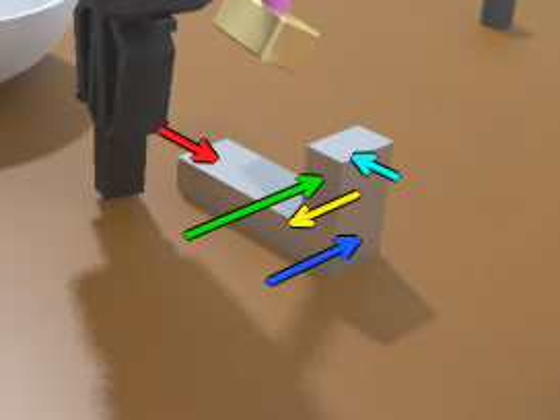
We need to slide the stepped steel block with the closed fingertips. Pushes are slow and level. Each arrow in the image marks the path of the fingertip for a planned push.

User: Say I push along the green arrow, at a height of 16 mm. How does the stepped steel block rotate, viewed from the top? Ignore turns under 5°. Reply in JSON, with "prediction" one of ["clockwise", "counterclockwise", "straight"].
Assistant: {"prediction": "clockwise"}
